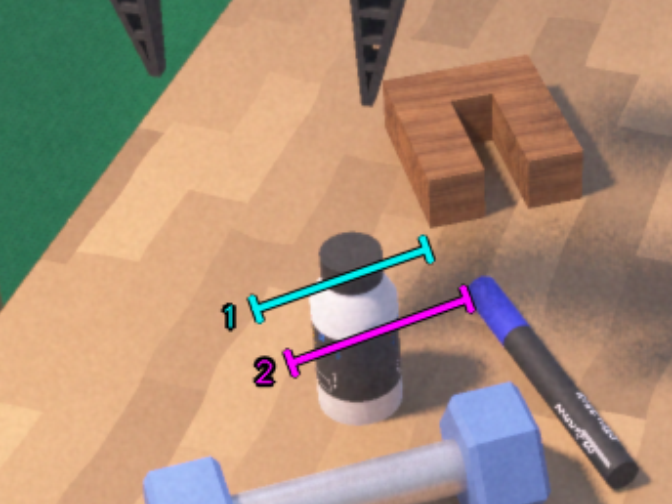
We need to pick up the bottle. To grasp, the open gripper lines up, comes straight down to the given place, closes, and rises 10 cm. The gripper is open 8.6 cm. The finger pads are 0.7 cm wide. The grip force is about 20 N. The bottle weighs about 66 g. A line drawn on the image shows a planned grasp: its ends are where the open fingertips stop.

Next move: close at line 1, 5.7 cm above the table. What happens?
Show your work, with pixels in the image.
Open fingertips: (256, 309) and (426, 249)
Way in: clear.
The fingers overlap it by 1.3 cm from their tips.
They meet a corner or a slope.
That's too steep for friction to hold.
Answer: It slips out as the fingers close.
